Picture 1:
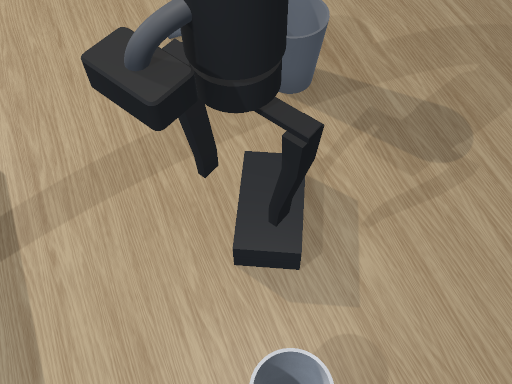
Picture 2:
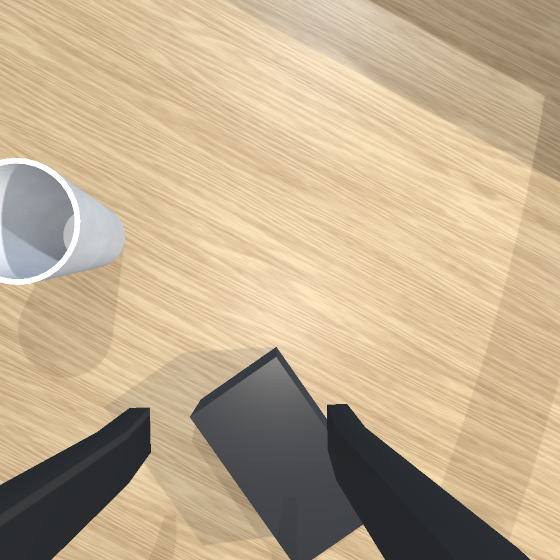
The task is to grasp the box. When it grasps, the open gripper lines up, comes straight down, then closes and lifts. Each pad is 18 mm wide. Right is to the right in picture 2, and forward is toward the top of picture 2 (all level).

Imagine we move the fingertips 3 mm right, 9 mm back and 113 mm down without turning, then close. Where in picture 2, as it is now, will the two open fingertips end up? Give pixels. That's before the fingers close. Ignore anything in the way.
[209, 378] and [312, 376]

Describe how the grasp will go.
It slips out as the fingers close.
